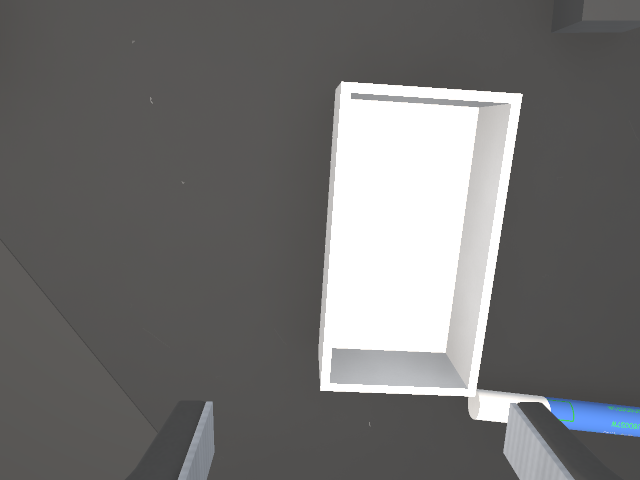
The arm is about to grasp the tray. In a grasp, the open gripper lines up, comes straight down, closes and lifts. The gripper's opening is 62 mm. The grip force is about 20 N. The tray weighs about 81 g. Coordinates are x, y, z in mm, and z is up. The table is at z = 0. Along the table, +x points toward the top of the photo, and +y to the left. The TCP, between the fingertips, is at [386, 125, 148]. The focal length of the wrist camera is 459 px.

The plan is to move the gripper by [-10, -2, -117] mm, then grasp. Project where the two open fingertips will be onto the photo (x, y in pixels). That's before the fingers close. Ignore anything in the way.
[268, 285] and [402, 287]

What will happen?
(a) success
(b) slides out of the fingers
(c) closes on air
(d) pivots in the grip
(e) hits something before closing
a
